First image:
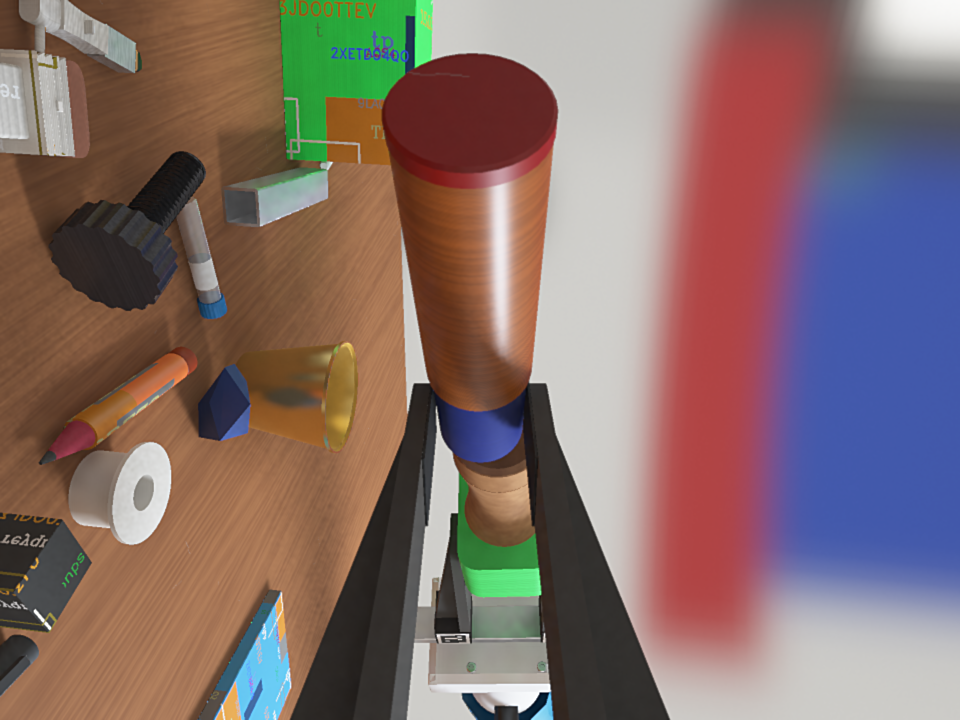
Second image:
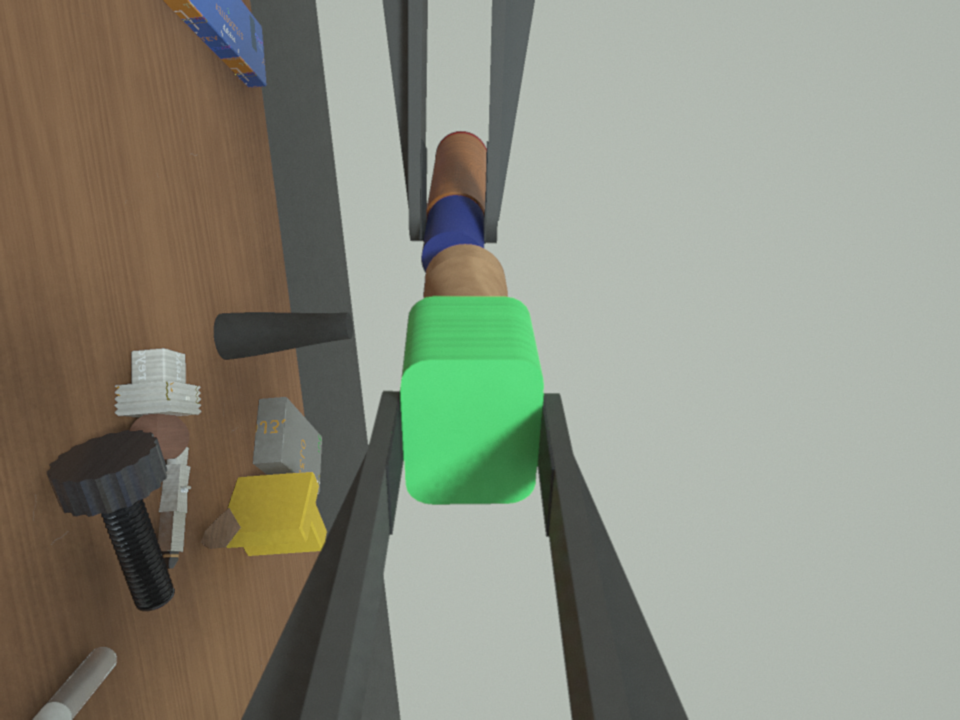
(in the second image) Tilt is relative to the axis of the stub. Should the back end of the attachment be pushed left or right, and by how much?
Left, 2°
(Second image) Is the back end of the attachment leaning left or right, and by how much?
Right, 2°
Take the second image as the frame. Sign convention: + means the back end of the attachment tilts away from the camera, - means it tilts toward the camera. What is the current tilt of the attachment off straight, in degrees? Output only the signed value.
-4
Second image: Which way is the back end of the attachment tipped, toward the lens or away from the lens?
Toward the lens
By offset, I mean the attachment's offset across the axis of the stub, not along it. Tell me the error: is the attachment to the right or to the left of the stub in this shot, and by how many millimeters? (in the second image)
To the right, 5 millimeters
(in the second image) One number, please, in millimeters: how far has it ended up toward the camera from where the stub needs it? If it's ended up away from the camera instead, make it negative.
-2 mm
